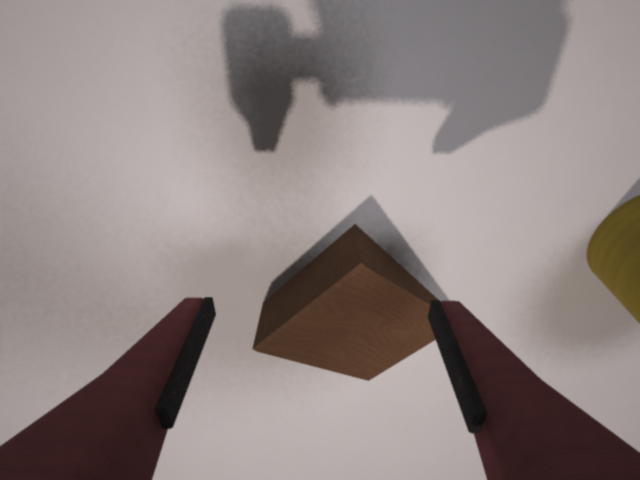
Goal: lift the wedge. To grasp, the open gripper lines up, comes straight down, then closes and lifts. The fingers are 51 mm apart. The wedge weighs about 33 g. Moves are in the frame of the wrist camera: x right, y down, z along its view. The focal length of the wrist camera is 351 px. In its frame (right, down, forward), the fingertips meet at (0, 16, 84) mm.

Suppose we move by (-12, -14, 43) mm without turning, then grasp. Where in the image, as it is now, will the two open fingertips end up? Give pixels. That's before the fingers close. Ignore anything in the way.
(218, 245) and (359, 246)

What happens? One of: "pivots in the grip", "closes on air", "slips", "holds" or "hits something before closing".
hits something before closing
